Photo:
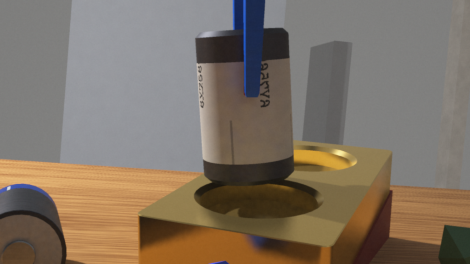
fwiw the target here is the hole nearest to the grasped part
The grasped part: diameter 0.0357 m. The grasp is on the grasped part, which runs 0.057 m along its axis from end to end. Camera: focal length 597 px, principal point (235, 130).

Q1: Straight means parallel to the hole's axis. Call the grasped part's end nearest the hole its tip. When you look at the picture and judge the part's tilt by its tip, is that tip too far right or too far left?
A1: The tip is too far right.
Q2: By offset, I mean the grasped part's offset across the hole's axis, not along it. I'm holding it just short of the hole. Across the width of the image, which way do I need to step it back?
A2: To the right.
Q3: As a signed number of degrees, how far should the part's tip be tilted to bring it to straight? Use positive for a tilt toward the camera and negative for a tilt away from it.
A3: -4°
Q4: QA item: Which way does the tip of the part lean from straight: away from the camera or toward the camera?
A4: The tip leans 4° toward the camera.
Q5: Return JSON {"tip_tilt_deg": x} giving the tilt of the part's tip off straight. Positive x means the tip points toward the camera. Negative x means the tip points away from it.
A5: {"tip_tilt_deg": 4}
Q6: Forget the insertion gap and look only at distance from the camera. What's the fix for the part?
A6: Move it toward the camera.
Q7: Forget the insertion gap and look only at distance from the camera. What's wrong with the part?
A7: Too far from the camera.
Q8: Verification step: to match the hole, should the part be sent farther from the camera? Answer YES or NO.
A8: NO
